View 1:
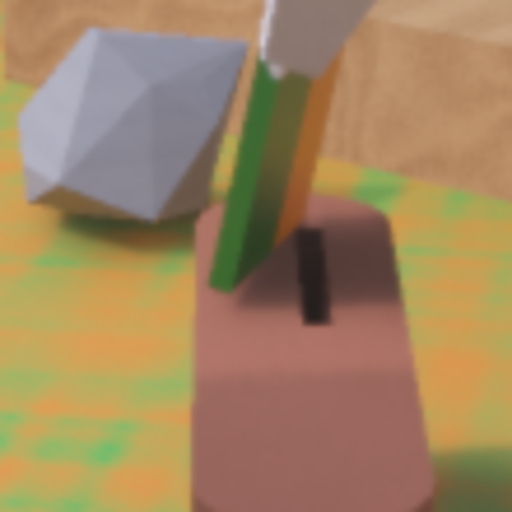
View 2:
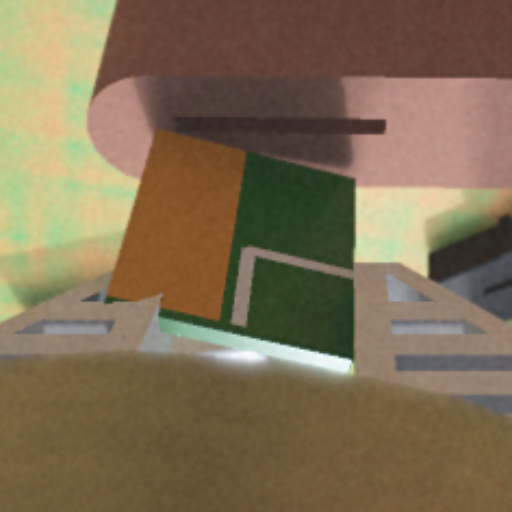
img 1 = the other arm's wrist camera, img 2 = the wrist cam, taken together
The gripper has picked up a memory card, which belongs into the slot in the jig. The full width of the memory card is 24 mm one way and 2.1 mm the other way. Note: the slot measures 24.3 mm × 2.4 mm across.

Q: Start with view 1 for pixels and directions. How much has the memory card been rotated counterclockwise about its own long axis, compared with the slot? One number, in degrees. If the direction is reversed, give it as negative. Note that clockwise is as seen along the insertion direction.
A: -16

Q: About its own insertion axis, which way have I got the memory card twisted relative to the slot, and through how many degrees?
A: Clockwise, through 16 degrees.

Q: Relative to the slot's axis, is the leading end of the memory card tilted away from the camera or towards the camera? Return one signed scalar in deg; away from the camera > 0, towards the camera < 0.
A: 0

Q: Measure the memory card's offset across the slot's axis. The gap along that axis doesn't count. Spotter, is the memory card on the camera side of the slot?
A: No

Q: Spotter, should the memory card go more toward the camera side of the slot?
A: Yes

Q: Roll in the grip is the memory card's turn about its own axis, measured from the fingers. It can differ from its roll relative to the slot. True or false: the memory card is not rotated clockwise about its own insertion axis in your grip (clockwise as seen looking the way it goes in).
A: False

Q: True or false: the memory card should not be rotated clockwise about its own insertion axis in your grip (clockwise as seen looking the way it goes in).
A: True

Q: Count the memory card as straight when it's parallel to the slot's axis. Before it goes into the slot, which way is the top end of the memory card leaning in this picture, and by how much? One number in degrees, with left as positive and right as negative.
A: -12°

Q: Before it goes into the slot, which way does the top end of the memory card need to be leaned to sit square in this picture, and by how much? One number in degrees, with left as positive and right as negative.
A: 12°

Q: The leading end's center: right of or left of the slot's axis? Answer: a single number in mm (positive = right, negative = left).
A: -5
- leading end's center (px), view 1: (257, 253)
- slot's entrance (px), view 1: (312, 274)
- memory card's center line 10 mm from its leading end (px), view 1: (282, 140)
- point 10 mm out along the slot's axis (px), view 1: (313, 158)
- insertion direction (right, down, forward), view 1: [0.00, 0.88, 0.47]
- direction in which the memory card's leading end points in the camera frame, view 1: [-0.21, 0.86, 0.46]
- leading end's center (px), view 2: (255, 160)
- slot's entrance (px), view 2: (279, 125)
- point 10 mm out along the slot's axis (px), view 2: (274, 188)
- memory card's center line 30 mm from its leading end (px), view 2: (231, 326)
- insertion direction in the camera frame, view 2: [0.02, -0.75, 0.66]
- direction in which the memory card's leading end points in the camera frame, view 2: [0.01, -0.59, 0.80]
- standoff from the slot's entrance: 1 mm
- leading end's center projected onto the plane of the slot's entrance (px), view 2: (255, 154)
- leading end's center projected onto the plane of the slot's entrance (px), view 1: (257, 263)

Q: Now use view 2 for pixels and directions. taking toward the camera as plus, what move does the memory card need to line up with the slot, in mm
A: +5 mm

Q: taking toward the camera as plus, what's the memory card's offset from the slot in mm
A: -5 mm
